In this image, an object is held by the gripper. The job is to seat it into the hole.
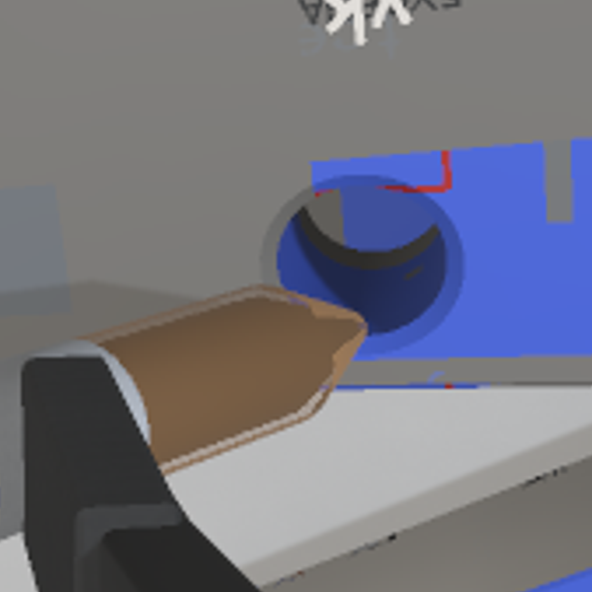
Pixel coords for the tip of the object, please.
x=351, y=327
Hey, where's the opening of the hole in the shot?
x=359, y=266
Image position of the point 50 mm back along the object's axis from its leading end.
x=26, y=439
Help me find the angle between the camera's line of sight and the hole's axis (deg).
18 deg
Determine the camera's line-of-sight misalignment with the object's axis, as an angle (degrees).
38 deg
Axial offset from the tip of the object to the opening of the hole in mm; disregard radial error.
13.7 mm
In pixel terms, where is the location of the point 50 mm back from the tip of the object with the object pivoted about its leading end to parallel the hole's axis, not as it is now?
x=315, y=537
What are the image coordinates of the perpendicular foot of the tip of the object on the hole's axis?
x=352, y=303
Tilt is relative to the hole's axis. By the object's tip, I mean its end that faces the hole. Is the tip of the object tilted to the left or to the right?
The tip is tilted to the right.
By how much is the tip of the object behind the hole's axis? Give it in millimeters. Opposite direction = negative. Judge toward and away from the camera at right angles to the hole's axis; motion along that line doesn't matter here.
2.9
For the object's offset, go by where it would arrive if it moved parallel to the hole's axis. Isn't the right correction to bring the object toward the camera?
Yes
